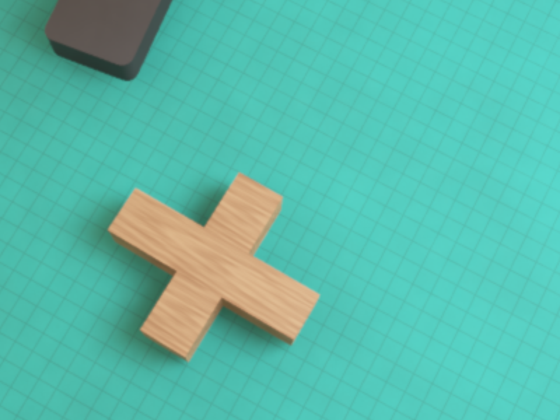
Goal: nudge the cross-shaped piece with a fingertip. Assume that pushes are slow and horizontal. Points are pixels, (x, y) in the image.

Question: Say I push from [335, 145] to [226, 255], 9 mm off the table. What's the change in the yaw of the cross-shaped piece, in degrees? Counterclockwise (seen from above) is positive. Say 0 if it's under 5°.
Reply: 0
